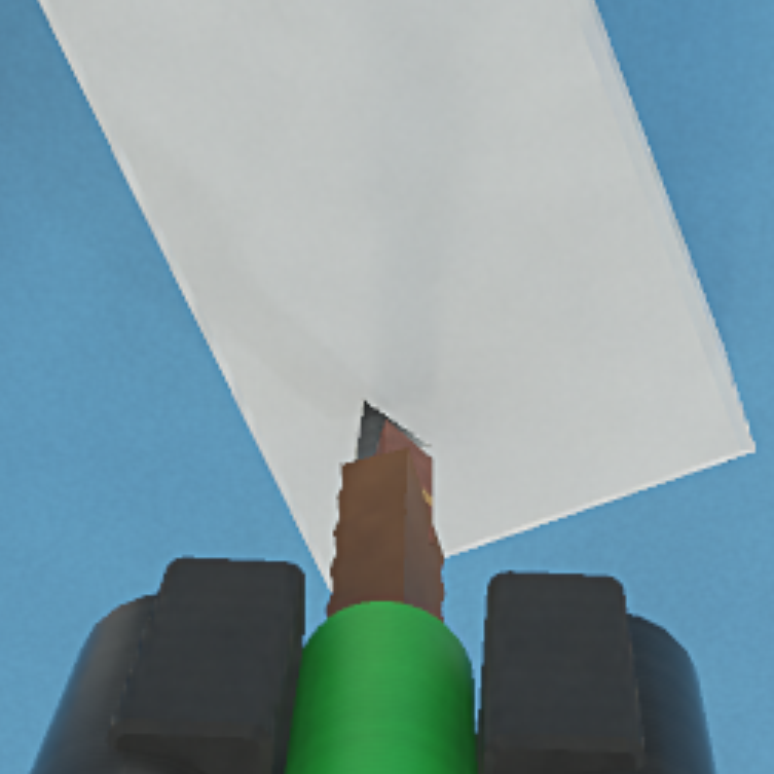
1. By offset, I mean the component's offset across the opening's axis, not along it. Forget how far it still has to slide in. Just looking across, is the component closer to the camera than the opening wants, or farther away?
closer
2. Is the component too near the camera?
Yes
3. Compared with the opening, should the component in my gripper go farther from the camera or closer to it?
It should go farther from the camera.
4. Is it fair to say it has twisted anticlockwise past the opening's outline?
No
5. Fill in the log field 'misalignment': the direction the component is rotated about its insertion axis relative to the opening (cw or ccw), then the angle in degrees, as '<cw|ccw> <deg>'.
cw 6
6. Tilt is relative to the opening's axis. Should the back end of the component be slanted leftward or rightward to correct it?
It should be slanted leftward.
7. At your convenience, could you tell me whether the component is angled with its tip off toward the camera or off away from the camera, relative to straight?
Toward
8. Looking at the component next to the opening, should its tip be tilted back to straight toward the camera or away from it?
Its tip should be tilted back away from the camera.
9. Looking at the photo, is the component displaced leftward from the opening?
No
